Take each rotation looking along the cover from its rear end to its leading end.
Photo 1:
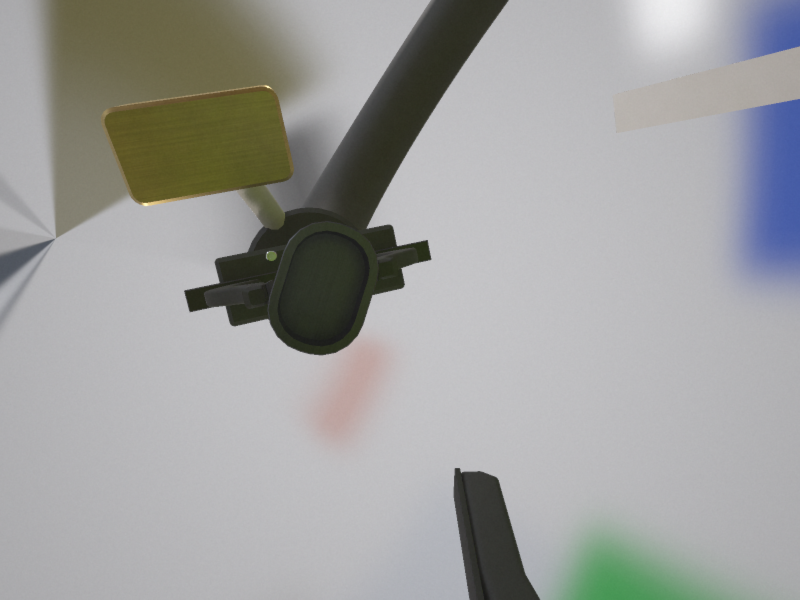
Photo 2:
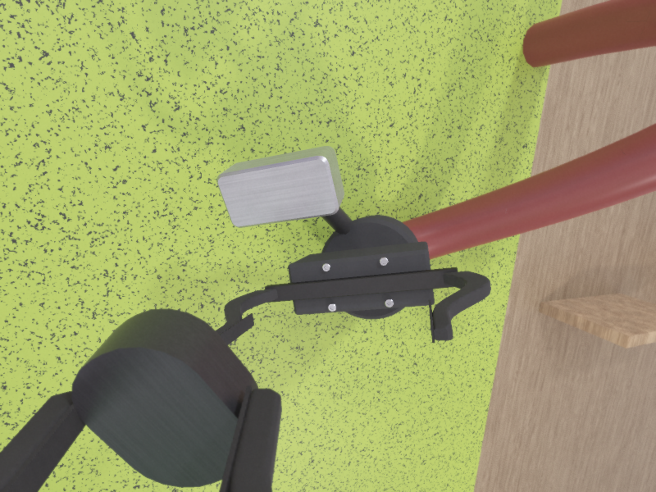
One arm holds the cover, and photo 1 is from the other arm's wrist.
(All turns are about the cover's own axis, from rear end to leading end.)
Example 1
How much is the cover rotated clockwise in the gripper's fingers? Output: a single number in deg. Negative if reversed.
-30
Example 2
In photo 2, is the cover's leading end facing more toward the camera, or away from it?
away
